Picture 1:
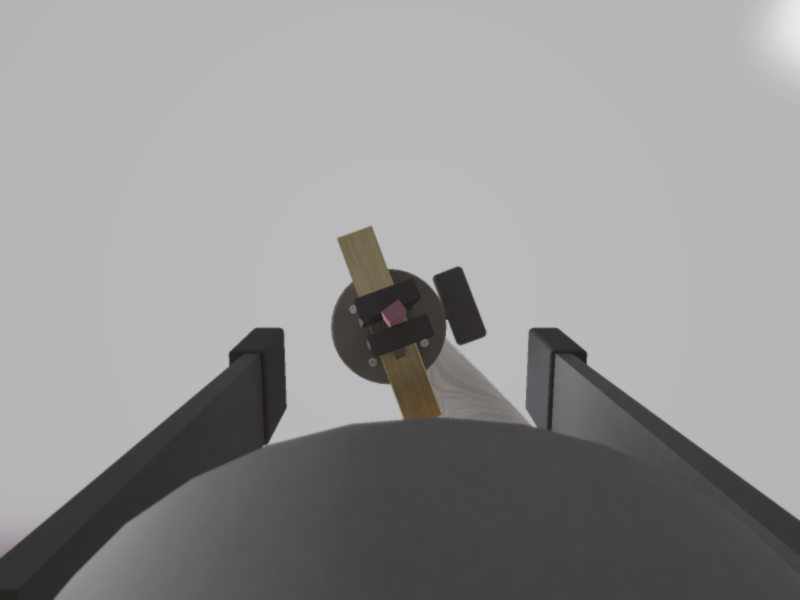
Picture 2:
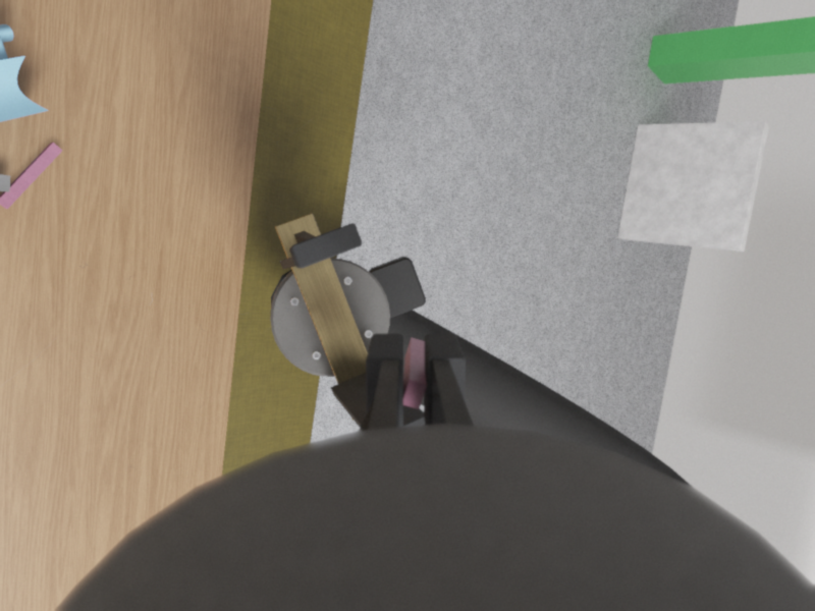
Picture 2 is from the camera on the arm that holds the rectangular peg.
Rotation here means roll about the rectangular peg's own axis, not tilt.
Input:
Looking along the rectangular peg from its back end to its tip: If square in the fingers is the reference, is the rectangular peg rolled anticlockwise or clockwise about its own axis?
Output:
Clockwise

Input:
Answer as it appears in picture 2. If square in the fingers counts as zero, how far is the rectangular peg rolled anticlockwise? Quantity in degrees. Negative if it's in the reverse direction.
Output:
-16

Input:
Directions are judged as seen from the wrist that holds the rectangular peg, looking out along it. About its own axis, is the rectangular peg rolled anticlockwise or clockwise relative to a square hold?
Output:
Clockwise

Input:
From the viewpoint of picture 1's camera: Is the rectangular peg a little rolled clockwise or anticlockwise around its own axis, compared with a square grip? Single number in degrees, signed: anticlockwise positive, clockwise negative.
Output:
16
